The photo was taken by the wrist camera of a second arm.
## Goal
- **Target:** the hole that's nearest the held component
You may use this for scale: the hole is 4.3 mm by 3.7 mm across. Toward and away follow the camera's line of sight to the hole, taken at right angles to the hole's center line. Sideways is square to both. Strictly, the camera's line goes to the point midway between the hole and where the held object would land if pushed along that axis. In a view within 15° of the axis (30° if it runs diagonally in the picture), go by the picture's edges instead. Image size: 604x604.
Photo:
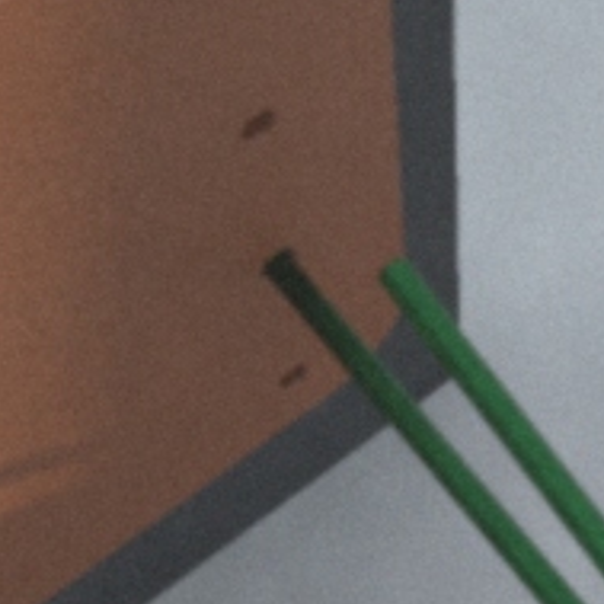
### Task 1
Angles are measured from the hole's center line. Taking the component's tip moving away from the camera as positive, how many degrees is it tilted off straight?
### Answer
-10°
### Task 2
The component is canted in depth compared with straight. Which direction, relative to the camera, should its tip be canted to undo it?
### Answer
Away from the camera
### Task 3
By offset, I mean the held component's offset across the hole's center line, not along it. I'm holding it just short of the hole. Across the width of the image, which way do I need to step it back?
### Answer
To the left.
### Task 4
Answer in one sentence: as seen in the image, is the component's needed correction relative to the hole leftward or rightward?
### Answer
Its needed correction is leftward.
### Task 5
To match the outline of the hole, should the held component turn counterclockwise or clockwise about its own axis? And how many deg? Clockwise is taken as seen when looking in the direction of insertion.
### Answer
Hard to tell from this view: probably between 30° clockwise and 9° counterclockwise. I'd look again from closer, or from another side.
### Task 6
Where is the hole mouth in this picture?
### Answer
(258, 128)
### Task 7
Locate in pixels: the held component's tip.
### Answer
(390, 266)
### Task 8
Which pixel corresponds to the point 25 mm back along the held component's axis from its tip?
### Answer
(558, 486)
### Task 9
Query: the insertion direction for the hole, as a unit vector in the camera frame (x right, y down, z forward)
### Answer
[-0.60, -0.59, 0.54]
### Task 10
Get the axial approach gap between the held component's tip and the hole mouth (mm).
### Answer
20.2 mm
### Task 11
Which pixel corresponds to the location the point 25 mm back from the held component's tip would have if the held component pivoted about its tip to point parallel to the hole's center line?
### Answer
(565, 466)
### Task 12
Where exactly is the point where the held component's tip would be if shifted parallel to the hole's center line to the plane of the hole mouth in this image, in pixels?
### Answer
(264, 123)
